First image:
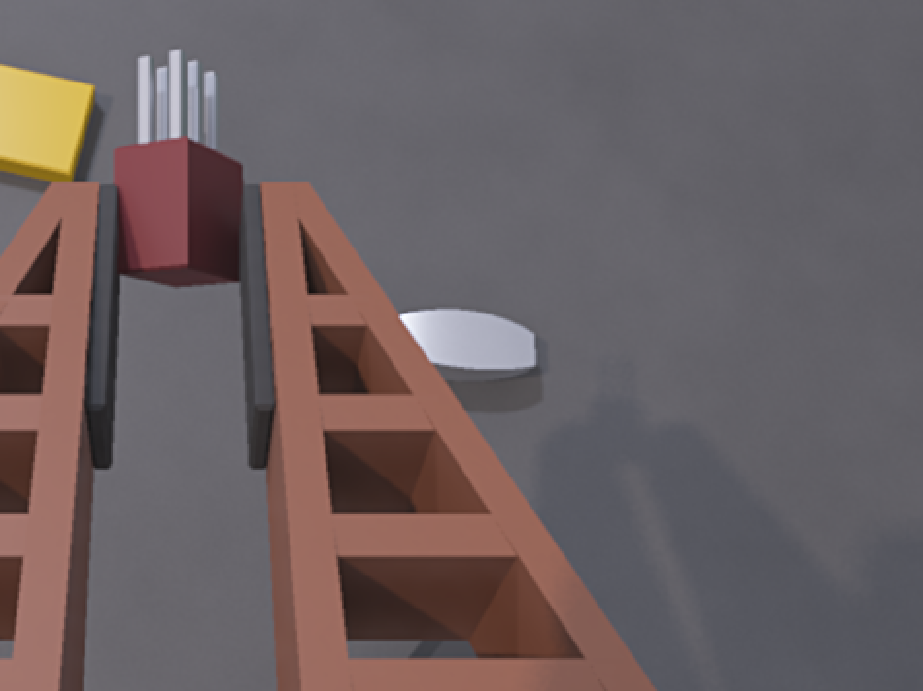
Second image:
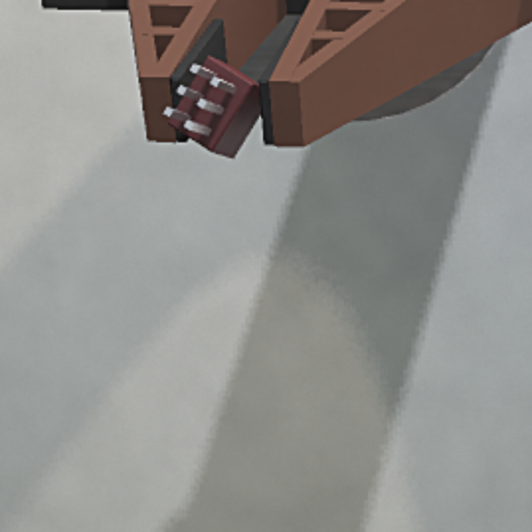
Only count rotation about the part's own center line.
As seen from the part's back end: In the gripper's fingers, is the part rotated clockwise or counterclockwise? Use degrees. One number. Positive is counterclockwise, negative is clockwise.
+30
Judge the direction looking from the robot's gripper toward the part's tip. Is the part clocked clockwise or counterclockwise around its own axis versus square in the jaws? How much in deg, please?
30 degrees counterclockwise
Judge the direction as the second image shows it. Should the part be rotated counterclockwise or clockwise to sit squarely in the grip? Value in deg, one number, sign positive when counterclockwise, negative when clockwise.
+30
